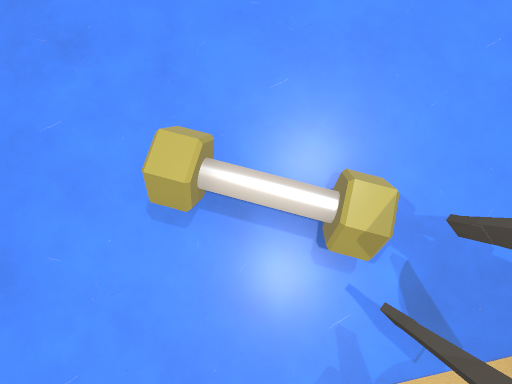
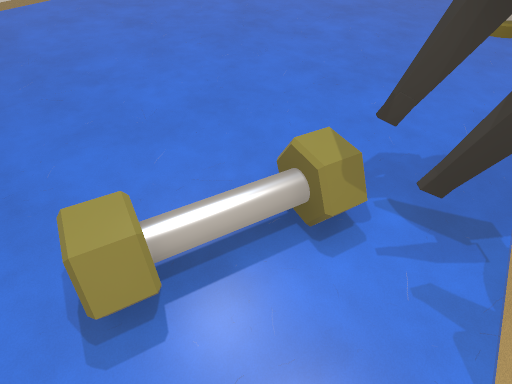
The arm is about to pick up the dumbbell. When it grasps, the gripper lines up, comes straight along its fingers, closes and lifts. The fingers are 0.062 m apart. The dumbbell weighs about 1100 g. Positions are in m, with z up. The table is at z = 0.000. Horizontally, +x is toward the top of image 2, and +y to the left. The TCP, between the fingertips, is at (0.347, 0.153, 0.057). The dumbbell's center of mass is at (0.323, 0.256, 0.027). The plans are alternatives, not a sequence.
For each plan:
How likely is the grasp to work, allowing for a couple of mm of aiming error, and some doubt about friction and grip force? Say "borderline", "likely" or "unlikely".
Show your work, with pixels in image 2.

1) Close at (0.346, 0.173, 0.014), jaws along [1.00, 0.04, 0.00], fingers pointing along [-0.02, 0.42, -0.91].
Open fingertips: (343, 171) and (367, 237)
Their height above the table: 0.014 m
Way in: clear.
The fingers overlap it by 0.018 m from their tips.
They meet a corner or a slope.
That's too steep for friction to hold.
Answer: unlikely

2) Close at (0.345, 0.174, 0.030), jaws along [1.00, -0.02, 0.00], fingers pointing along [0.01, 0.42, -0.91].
Open fingertips: (369, 223) and (349, 156)
Their height above the table: 0.030 m
Way in: clear.
The fingers overlap it by 0.013 m from their tips.
They meet a corner or a slope.
That's too steep for friction to hold.
Answer: unlikely
